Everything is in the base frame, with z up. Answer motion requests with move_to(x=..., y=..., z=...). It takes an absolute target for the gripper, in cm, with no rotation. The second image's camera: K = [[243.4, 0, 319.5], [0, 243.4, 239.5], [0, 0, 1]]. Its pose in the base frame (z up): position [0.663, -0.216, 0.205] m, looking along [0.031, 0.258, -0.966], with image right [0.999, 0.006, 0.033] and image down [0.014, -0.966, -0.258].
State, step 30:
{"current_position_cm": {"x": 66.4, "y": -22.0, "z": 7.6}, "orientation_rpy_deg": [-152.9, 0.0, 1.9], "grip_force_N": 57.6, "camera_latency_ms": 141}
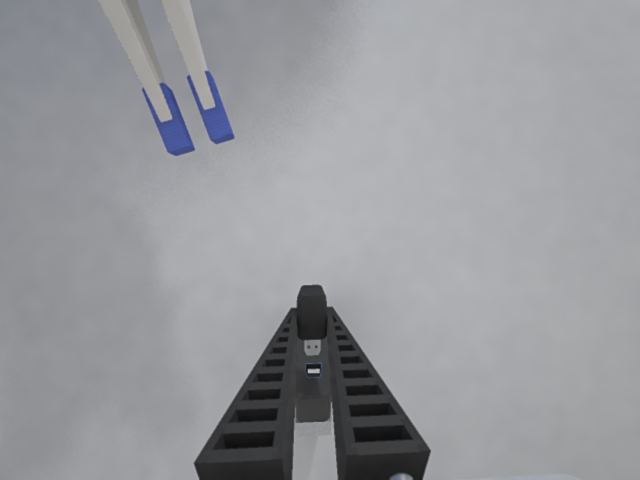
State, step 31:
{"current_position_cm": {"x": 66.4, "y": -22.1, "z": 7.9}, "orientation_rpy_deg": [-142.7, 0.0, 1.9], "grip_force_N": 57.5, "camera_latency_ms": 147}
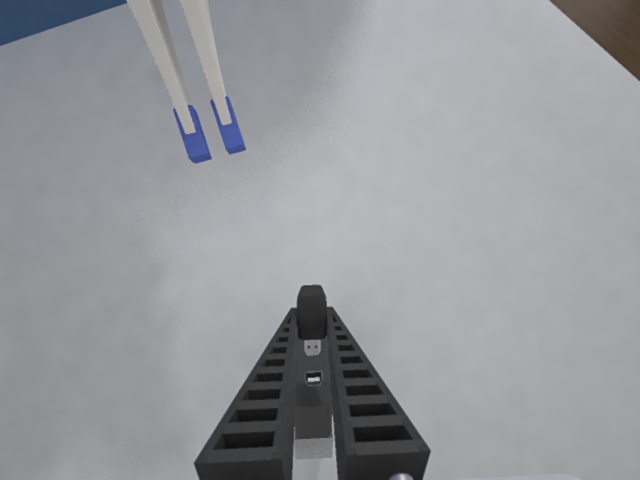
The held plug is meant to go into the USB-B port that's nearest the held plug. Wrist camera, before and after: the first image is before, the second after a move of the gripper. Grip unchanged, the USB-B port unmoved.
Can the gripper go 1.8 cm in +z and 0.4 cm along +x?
move_to(x=66.8, y=-22.1, z=9.7)
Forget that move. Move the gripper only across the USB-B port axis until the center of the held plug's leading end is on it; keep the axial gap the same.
move_to(x=66.4, y=-21.9, z=7.5)
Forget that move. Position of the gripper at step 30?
{"x": 66.4, "y": -22.0, "z": 7.6}
